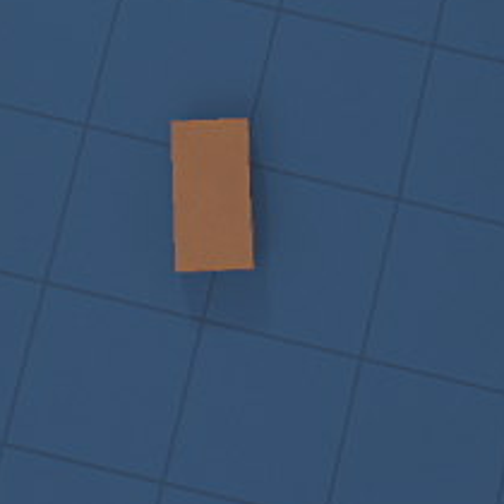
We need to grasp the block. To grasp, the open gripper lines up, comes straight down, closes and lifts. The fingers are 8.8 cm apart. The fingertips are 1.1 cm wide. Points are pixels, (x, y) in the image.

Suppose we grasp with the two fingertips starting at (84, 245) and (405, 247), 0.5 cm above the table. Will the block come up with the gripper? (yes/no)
yes
